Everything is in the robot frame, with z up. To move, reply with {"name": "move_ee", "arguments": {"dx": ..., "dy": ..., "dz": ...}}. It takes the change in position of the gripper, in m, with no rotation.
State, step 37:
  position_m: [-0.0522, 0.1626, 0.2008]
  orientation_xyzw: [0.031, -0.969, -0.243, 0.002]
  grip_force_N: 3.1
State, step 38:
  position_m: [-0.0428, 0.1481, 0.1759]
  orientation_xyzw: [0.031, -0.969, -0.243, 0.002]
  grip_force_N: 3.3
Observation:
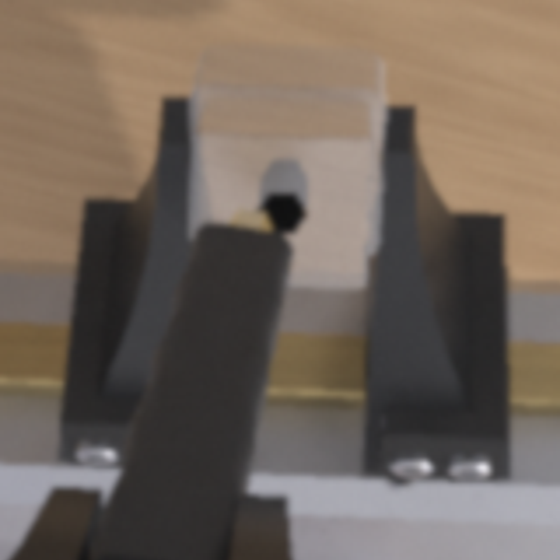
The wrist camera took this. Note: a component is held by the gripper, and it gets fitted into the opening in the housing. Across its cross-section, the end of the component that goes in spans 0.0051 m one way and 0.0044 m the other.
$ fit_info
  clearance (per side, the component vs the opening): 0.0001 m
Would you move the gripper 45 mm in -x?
{"name": "move_ee", "arguments": {"dx": -0.0450, "dy": 0.0000, "dz": 0.0000}}
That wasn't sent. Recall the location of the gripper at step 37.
[-0.0522, 0.1626, 0.2008]
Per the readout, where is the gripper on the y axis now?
0.1481 m
